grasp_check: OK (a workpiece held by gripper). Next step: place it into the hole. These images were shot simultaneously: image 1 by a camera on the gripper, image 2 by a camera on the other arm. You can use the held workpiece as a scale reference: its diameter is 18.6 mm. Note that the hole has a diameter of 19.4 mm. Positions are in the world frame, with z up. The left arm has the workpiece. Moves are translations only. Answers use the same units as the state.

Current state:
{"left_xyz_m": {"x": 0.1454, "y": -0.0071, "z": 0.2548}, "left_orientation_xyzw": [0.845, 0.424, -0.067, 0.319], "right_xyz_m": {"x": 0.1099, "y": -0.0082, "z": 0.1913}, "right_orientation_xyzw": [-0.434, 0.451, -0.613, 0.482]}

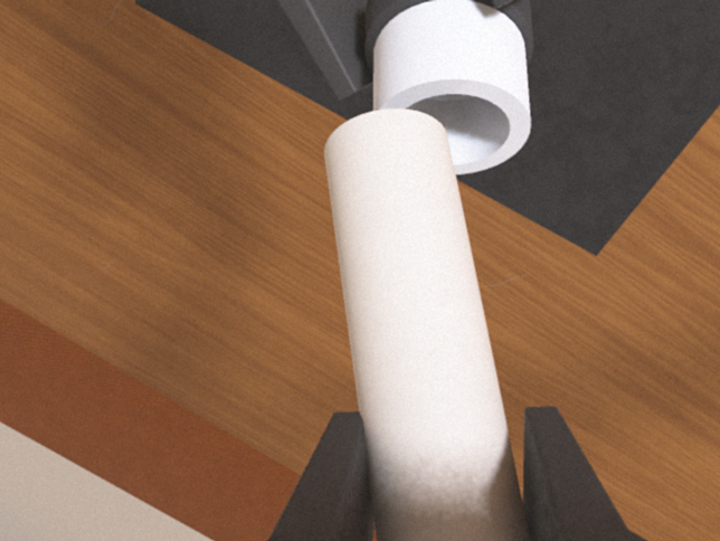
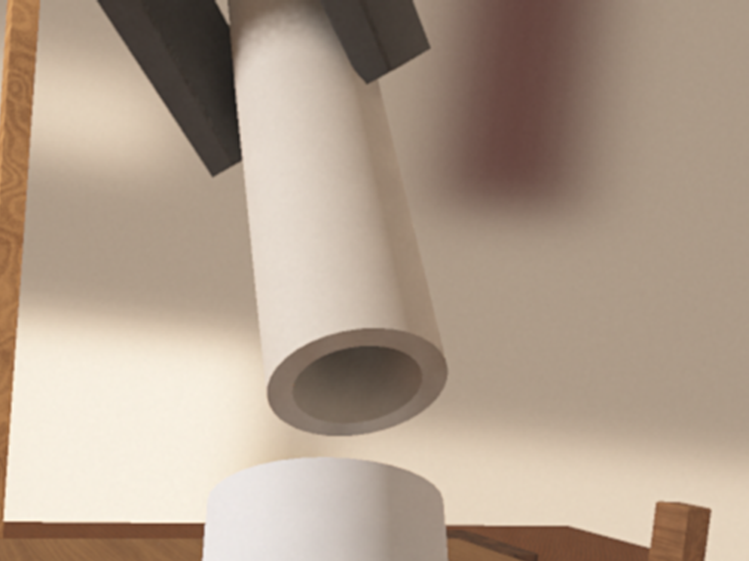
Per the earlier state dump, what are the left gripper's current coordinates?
{"x": 0.1454, "y": -0.0071, "z": 0.2548}
